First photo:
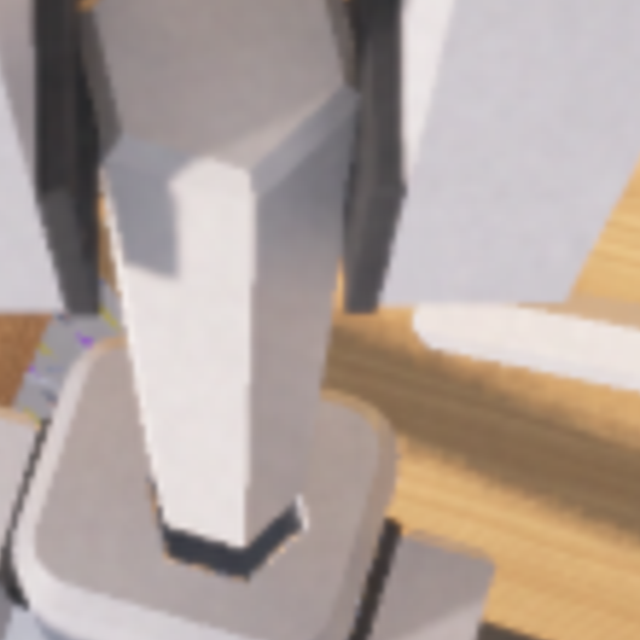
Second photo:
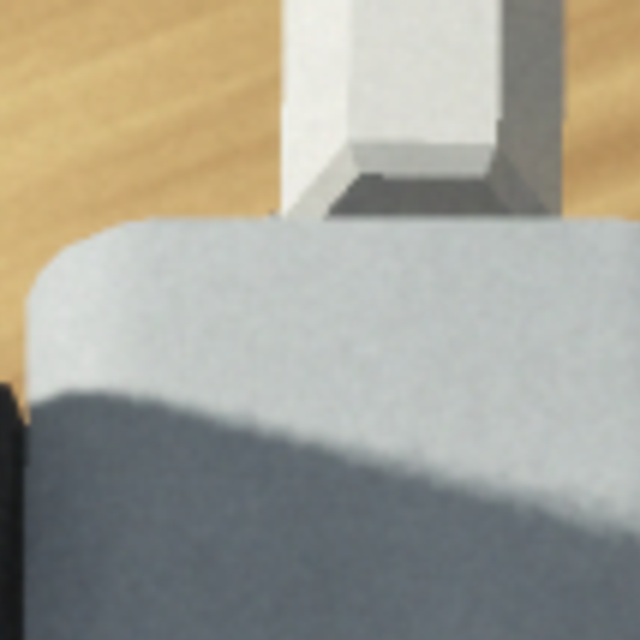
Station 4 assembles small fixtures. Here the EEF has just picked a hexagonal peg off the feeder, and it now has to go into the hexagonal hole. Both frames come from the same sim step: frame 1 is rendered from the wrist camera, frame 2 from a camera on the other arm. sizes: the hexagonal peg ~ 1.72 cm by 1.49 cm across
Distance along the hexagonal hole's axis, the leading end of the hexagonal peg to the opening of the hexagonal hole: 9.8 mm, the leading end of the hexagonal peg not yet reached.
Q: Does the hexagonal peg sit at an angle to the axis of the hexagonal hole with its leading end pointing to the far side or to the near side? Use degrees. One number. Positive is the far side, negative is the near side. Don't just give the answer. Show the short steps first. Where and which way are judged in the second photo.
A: Leading end at (420, 243)
10 mm back along its center line: (423, 84)
If it were straight, that would be at (418, 96)
The difference has a component of 13.4 px to the near side
At about 13.01 px/mm, that's 13.4 / 13.01 = 1.0 mm
Its rear end leans asin(1.0 / 10) = 6° that way, so its leading end points to the far side
Answer: +6
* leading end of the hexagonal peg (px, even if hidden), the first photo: (225, 471)
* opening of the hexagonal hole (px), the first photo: (226, 502)
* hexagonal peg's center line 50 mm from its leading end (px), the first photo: (223, 320)
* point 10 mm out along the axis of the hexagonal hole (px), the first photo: (226, 471)
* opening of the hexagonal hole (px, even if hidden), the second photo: (424, 390)
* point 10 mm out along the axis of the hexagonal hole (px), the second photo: (422, 240)
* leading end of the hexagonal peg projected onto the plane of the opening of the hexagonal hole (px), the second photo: (422, 391)
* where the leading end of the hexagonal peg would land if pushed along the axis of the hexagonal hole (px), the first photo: (226, 502)
